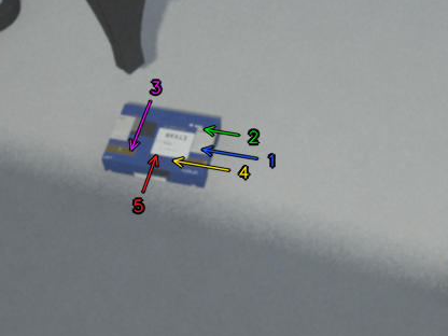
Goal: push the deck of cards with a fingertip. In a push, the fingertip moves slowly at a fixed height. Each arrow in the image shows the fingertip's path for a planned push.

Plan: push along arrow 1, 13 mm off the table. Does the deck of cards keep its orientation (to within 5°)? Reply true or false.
true
